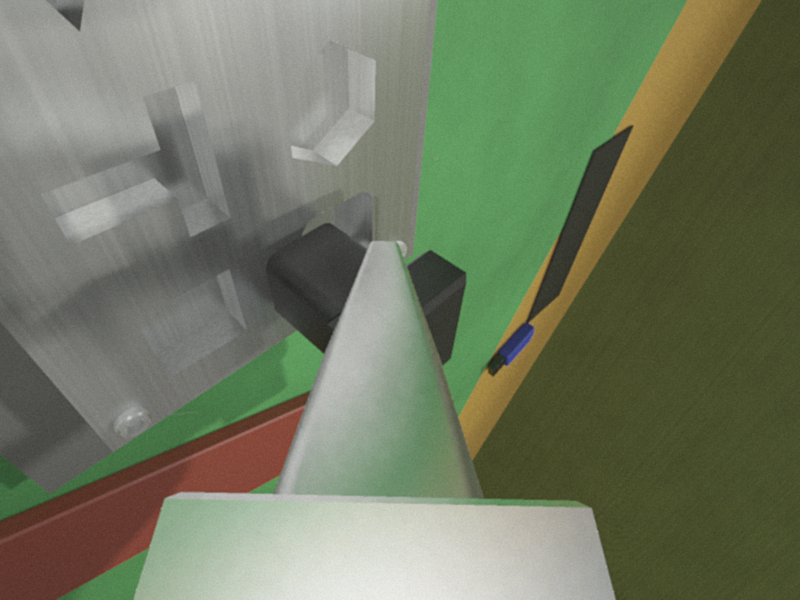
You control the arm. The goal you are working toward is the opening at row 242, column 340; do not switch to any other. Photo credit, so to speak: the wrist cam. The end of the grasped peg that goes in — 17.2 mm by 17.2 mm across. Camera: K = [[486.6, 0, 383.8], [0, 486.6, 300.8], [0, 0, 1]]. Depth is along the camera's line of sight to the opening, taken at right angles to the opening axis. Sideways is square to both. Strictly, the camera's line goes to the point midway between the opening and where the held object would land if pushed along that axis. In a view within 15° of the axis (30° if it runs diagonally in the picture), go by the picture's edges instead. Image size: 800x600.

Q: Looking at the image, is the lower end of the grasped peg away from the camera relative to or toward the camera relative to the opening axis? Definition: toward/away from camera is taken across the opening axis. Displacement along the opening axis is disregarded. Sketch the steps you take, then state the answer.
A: Tip at x=304, y=269, opening at x=340, y=242
Gap along the axis ≈ 1.9 mm
Pushed straight in, it lands at x=299, y=264
Its miss has a component of 18.9 px toward the camera
Scale that way ≈ 2.9 px/mm
Offset = 18.9 / 2.9 = 6.5 mm
Final answer: Toward
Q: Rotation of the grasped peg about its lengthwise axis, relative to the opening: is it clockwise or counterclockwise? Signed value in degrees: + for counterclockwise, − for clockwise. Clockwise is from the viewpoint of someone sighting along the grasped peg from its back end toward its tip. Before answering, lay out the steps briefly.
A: Across its tip, its midline runs from x=270, y=291 to x=336, y=249
Matched to the opening, that would run from x=270, y=290 to x=336, y=250
So it's rolled about 1° counterclockwise
Final answer: 1
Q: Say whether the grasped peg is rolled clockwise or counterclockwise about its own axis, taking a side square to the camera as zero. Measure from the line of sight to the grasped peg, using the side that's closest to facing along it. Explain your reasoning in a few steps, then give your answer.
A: Across its tip, its midline runs from x=270, y=291 to x=336, y=249
Square to the camera, that would run from x=278, y=302 to x=330, y=236
So it's rolled about 30° clockwise
Final answer: Clockwise
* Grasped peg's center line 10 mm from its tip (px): x=337, y=295
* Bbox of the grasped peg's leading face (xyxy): [262, 217, 338, 319]
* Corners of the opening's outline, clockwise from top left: x=300, y=225, x=374, y=186, x=373, y=255, x=309, y=295
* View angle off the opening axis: 54°
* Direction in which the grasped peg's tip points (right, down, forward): [-0.71, -0.53, 0.46]
